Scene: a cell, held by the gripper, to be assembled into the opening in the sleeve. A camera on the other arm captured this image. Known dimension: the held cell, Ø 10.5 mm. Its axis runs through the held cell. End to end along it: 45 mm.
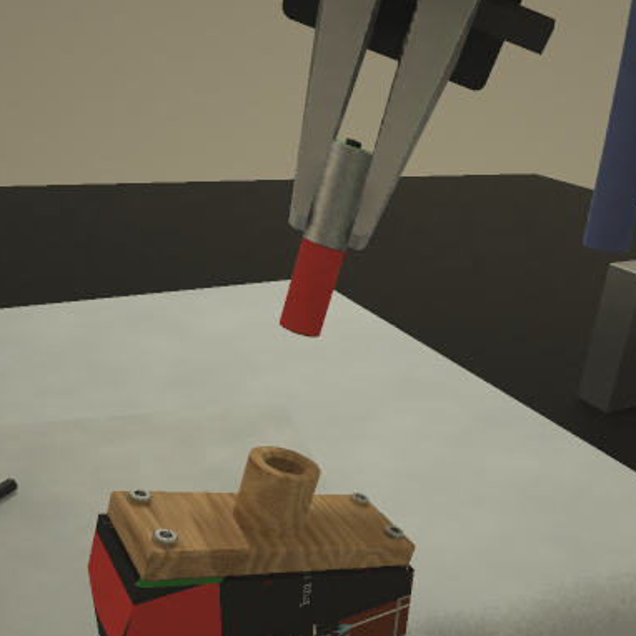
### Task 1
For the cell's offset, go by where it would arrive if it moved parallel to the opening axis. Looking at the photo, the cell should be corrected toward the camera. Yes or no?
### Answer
No
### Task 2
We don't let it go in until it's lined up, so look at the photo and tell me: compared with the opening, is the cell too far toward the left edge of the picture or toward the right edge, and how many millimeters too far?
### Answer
Toward the left edge, 6.3 mm
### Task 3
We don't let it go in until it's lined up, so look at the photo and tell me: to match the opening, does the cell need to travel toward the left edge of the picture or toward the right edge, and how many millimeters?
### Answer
Toward the right edge, 6.3 mm
